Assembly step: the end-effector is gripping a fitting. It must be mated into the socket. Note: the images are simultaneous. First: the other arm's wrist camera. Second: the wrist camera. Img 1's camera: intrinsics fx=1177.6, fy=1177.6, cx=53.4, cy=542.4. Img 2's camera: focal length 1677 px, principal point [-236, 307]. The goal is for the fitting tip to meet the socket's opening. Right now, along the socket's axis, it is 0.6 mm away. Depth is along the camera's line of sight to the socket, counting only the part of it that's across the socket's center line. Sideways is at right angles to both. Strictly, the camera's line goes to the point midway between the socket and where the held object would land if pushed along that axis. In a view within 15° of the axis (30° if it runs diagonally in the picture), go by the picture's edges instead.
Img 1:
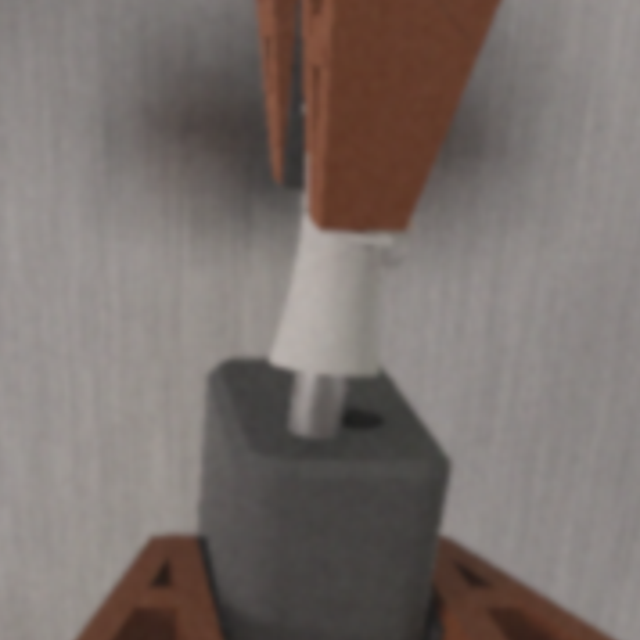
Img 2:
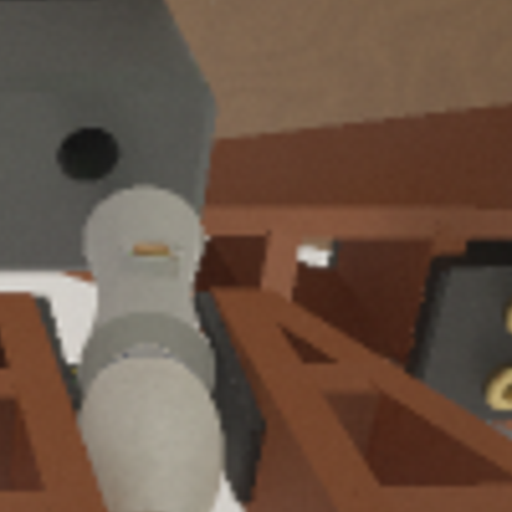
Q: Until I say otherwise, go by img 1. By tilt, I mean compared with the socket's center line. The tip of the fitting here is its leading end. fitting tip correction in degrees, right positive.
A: 2
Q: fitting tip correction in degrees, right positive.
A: 2
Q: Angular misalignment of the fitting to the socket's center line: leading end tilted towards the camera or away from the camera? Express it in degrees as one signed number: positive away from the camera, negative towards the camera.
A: -12
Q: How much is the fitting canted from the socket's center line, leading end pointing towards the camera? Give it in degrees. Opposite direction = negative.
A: 12
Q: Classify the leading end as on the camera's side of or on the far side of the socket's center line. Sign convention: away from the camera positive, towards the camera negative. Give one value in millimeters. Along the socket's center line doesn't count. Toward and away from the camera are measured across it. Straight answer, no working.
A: -5.5
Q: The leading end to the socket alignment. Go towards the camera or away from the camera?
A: away
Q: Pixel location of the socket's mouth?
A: [355, 418]
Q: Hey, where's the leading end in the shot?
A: [313, 433]
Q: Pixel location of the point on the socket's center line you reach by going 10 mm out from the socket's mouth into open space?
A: [370, 304]
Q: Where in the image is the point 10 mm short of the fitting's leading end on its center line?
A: [332, 309]
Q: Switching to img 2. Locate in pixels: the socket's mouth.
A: [88, 155]
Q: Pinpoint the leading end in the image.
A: [142, 210]
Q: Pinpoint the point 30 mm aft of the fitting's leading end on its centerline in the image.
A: [147, 412]
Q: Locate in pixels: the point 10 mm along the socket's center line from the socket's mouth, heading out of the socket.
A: [111, 221]
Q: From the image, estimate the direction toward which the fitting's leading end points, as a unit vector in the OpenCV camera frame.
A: [0.19, -0.46, 0.87]
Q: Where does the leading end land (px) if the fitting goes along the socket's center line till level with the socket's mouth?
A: [140, 206]
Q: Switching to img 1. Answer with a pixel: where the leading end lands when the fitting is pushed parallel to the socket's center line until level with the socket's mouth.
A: [312, 439]
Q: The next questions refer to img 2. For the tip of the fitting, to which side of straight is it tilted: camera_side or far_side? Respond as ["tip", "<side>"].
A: ["tip", "far_side"]
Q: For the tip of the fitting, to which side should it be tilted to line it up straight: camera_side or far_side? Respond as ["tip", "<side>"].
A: ["tip", "camera_side"]
